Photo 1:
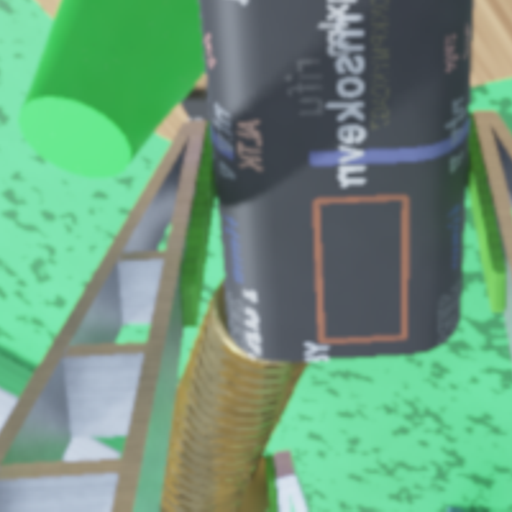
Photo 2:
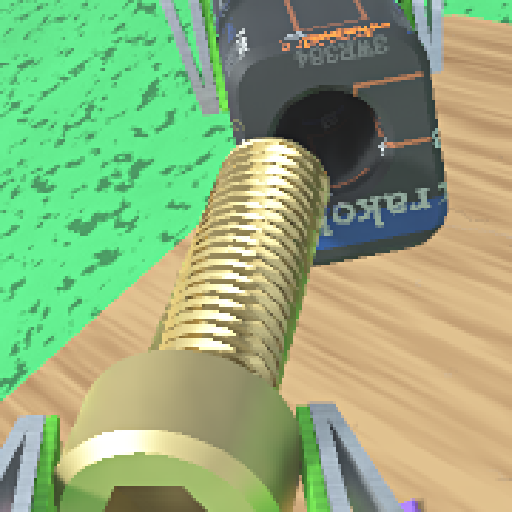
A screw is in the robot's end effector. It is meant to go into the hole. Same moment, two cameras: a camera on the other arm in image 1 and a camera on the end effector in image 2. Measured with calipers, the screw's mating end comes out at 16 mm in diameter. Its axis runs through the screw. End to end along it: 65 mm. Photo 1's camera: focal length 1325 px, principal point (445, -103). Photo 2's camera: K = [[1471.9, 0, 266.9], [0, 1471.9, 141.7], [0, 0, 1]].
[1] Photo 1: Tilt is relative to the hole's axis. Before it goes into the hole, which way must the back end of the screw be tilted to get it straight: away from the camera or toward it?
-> The back end must be tilted 10.3° toward the camera.
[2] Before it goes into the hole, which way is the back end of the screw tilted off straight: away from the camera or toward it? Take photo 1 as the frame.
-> The back end is tilted 10.3° away from the camera.
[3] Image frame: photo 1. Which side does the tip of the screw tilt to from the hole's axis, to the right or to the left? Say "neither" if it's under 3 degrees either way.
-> Right
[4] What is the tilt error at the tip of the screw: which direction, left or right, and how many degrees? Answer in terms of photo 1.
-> Right, 15.9°
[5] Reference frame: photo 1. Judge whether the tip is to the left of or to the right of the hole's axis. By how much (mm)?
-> Left, 9 mm
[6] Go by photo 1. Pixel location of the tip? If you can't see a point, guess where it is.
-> (270, 307)
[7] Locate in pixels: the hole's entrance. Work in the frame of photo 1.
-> (334, 266)
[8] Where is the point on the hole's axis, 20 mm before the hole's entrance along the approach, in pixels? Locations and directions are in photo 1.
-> (337, 369)
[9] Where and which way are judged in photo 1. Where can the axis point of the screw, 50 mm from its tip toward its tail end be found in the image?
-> (195, 483)
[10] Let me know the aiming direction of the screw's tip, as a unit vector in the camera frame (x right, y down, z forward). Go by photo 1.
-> [0.31, -0.74, -0.60]
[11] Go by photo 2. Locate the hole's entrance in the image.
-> (330, 146)
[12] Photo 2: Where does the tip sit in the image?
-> (274, 182)
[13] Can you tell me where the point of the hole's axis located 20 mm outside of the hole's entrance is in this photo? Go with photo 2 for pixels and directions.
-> (347, 199)
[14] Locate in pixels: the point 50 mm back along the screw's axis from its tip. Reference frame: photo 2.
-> (194, 430)
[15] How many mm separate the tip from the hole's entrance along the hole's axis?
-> 8 mm
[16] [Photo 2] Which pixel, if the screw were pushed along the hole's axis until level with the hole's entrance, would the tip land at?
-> (270, 162)
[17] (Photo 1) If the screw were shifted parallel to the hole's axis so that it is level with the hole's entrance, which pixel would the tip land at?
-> (267, 265)
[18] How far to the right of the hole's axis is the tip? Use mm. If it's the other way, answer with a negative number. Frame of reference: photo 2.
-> -9
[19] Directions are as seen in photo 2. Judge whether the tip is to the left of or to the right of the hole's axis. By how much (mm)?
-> Left, 9 mm
